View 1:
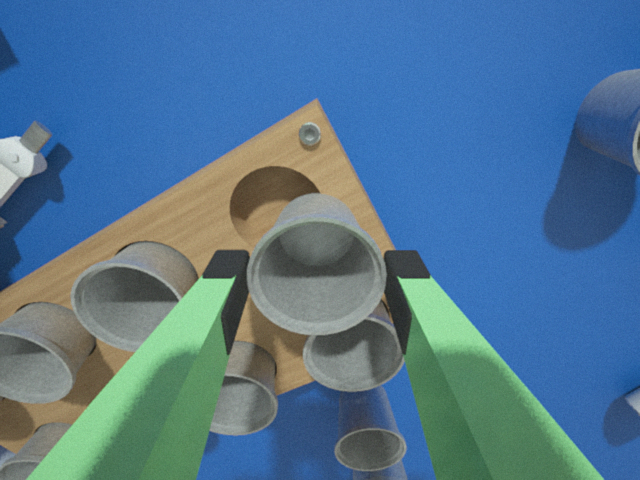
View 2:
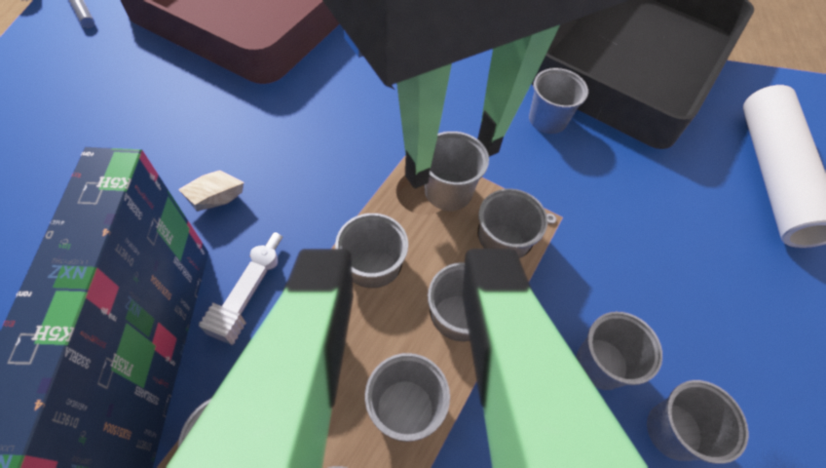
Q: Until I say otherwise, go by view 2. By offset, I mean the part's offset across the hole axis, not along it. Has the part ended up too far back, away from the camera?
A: Yes
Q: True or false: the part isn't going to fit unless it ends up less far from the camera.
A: True
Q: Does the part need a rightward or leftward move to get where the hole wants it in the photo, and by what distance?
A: Leftward, 13.7 mm
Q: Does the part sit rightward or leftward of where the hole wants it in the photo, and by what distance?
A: Rightward, 13.7 mm
